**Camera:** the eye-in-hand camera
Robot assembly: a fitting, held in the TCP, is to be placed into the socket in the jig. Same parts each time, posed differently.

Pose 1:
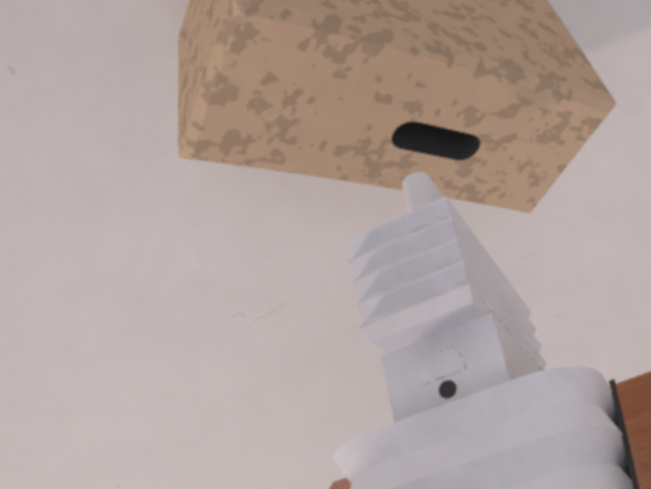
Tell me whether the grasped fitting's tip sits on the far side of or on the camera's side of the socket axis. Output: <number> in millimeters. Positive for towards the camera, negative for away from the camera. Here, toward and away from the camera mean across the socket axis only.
3.2
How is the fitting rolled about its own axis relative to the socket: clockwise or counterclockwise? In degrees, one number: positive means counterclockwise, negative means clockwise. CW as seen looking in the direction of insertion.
-38
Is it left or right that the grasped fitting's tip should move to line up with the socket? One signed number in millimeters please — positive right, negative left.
4.1
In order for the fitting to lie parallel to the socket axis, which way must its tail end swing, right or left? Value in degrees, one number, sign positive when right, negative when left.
4
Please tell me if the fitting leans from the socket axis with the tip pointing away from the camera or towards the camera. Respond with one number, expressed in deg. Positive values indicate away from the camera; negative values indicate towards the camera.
-5
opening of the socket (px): (436, 141)
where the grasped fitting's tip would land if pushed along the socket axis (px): (408, 137)
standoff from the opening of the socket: 13.9 mm

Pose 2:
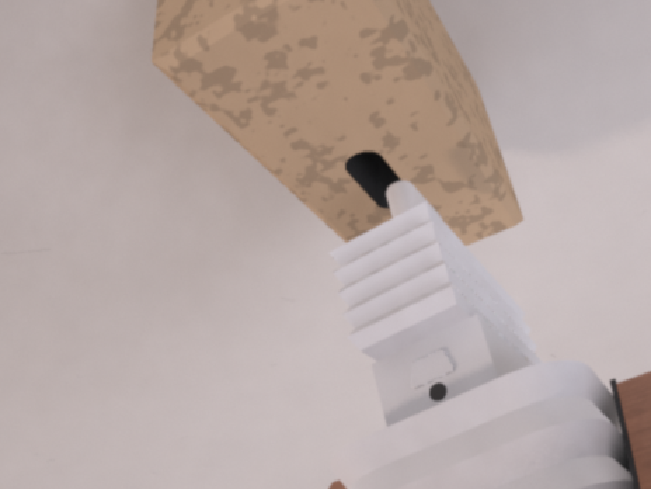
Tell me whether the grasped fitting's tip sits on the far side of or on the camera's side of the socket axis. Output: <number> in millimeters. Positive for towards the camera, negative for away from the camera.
1.4
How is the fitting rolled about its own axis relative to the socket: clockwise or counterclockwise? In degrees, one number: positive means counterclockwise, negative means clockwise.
2
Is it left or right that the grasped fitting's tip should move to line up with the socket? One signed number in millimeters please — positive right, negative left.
-4.5
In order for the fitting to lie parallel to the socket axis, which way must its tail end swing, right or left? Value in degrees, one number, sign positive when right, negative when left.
-2
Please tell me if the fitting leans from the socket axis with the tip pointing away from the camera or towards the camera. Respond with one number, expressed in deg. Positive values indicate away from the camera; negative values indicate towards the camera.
1
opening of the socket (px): (379, 181)
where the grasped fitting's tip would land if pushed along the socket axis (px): (406, 169)
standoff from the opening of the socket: 7.3 mm

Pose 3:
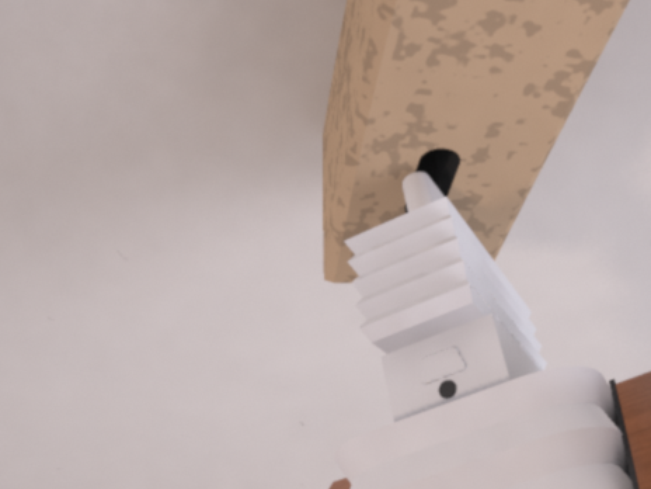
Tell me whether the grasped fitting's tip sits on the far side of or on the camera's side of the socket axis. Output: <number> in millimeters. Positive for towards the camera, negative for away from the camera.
-1.8
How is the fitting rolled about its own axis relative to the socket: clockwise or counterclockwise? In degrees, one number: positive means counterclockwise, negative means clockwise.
36
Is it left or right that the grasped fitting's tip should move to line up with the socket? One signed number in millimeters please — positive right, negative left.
0.5
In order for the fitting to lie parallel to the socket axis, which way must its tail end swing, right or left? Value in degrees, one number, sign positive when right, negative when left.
-6
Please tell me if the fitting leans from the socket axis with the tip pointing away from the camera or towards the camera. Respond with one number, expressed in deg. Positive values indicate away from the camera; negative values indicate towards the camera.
-2
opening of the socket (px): (431, 185)
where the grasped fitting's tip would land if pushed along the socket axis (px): (428, 193)
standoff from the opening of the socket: 0.7 mm

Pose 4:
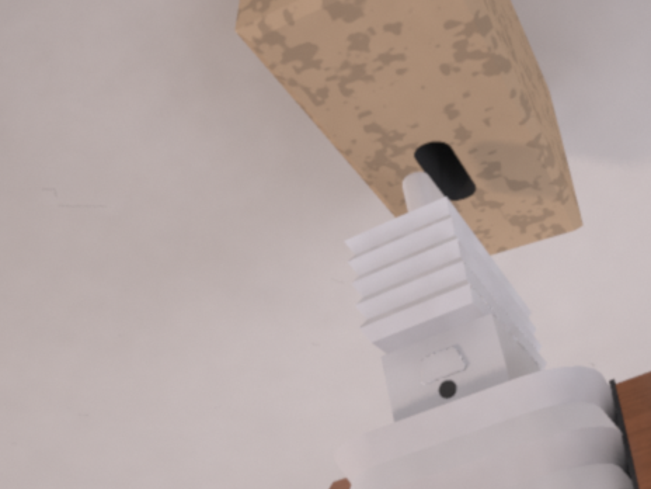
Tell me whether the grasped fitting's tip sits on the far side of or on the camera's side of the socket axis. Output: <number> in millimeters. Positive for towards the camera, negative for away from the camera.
3.5
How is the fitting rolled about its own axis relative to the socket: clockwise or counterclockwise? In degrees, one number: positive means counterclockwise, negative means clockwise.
0
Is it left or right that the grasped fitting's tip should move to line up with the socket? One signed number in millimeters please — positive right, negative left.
3.1
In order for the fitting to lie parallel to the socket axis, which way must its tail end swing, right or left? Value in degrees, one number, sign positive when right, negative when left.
-6
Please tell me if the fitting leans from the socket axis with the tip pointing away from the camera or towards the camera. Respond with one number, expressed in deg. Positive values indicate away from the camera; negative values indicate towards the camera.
0
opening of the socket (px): (446, 172)
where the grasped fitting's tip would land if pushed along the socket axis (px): (425, 160)
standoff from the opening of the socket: 7.2 mm

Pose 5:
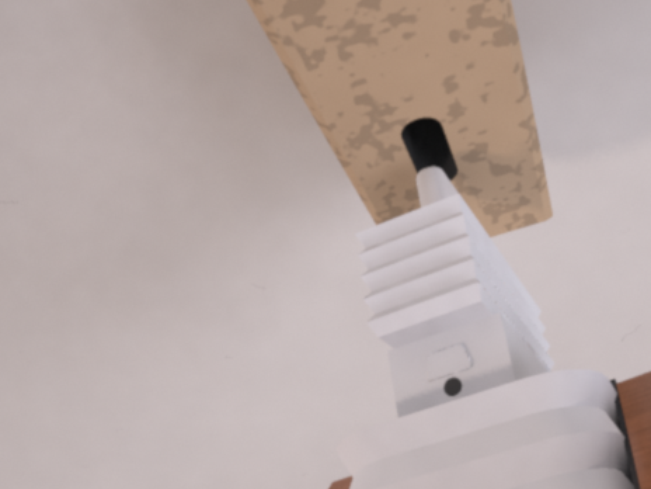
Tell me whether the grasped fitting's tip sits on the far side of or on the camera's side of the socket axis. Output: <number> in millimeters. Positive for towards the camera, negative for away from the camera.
-4.4
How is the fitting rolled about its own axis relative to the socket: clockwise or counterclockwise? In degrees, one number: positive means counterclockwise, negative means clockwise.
9
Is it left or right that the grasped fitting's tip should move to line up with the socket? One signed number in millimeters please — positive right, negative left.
-0.3
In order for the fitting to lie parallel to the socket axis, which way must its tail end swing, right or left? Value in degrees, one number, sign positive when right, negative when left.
2
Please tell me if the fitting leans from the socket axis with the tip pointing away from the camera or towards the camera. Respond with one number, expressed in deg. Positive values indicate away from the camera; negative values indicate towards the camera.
0
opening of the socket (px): (430, 153)
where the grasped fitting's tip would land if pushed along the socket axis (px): (437, 170)
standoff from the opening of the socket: 4.3 mm
